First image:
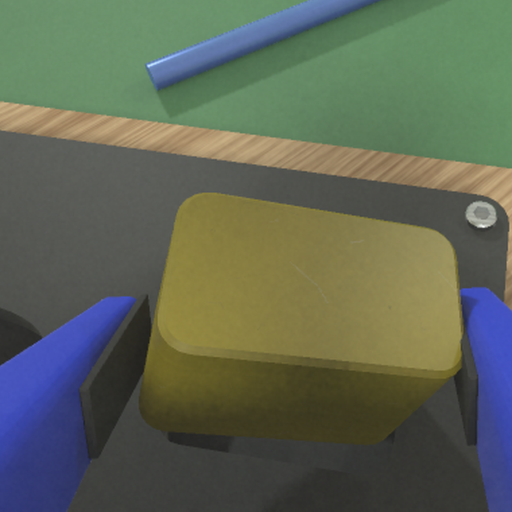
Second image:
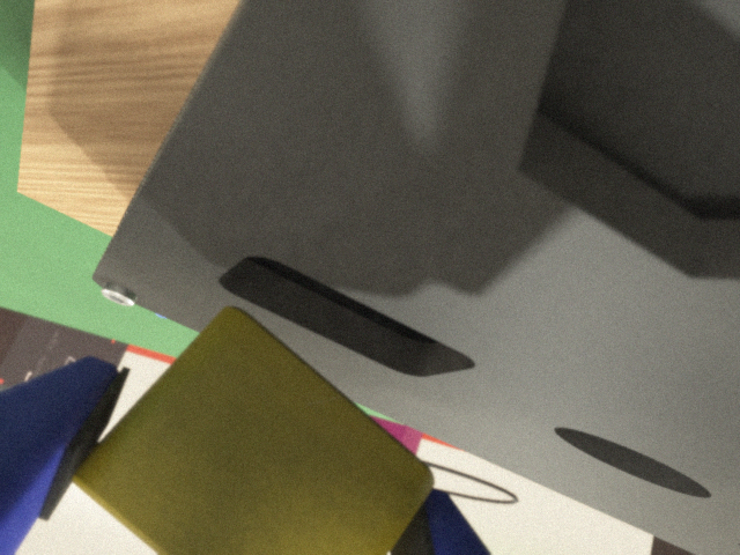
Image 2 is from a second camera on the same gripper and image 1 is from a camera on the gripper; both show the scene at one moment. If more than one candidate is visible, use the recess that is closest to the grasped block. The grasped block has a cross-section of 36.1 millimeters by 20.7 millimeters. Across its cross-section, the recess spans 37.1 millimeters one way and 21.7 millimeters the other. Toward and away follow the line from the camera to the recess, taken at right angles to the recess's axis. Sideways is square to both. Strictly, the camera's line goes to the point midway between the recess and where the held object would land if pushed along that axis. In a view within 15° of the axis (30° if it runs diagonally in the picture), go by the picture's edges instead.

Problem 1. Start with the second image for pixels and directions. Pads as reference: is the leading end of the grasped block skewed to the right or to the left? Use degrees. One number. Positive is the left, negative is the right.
-19
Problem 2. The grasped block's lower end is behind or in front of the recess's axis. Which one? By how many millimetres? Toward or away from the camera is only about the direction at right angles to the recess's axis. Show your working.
The second image: leading end at (321, 399), recess at (345, 323)
The first image: leading end at (274, 367), recess at (285, 389)
Let g be the gap along the axis, d the offset away from the second image's camera, and s the offset to the right in the second image
s ≈ 0.4 mm
In the second image it looks 11.1 mm out along the axis: 0.95 g + 0.3 d = 11.1
In the first image it looks 3.5 mm out along the axis: 0.37 g + 0.92 d + 0.16 s = 3.5
Solving: g = 12.0 mm, d = -1.1 mm
Answer: in front, 1.1 mm
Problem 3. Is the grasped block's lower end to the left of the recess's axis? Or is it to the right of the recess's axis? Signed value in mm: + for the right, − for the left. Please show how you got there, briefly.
Leading end at (321, 399), recess at (345, 323)
Gap along the axis ≈ 11.9 mm
Pushed straight in, it lands at (348, 322)
Its miss has a component of 3.0 px to the right
Scale that way ≈ 6.86 px/mm
Offset = 3.0 / 6.86 = 0.4 mm
Answer: 0.4
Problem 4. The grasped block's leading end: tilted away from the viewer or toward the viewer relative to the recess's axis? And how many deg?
away, 4°
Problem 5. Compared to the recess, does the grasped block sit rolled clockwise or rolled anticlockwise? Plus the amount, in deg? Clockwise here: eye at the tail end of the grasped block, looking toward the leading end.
anticlockwise, 11°
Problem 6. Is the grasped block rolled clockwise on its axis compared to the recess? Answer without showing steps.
no
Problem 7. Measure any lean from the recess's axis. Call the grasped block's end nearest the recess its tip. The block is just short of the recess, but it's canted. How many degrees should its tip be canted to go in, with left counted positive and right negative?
+19°
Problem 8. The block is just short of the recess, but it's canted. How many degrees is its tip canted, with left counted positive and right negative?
-19°
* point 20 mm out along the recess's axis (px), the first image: (270, 336)
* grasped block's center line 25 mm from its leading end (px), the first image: (318, 291)
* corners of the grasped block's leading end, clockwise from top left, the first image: (163, 293), (384, 320), (387, 443), (139, 425)
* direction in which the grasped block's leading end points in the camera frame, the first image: [-0.35, 0.59, 0.73]
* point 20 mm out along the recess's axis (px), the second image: (297, 455)
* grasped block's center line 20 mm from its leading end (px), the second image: (225, 519)
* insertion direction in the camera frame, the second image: [0.31, -0.88, 0.37]
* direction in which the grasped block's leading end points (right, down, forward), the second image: [0.58, -0.70, 0.41]
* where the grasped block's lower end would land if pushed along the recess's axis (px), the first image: (283, 396)
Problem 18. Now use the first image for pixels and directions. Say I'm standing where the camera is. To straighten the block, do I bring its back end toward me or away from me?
Away
